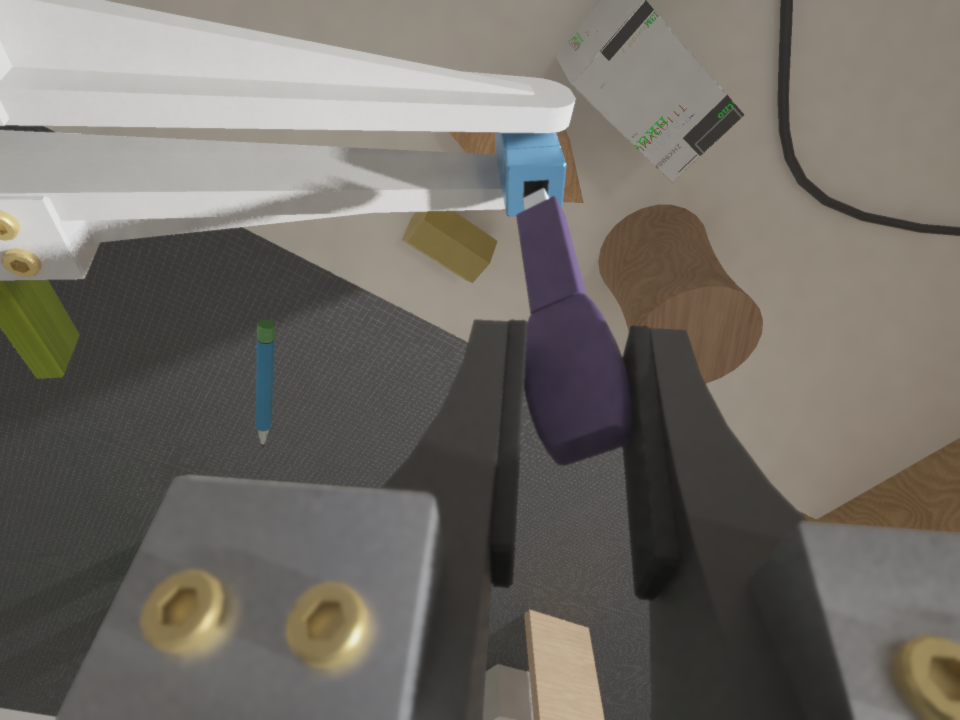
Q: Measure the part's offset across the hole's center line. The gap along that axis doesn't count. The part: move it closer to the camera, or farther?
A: Farther

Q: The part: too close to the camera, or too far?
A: Too close

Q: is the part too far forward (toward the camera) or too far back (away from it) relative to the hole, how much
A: too far forward, 3.5 mm

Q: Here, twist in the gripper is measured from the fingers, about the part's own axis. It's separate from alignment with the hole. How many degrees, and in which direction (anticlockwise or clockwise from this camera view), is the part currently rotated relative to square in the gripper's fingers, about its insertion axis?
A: 28°, anticlockwise

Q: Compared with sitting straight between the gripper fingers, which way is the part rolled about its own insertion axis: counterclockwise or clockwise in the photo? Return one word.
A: counterclockwise

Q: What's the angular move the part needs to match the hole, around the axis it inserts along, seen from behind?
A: 27 degrees clockwise

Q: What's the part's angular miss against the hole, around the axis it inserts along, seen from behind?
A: 27 degrees counterclockwise

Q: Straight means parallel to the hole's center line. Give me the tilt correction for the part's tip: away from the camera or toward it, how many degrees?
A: Toward the camera, 5°

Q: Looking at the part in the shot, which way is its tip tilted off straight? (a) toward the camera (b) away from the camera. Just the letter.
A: b
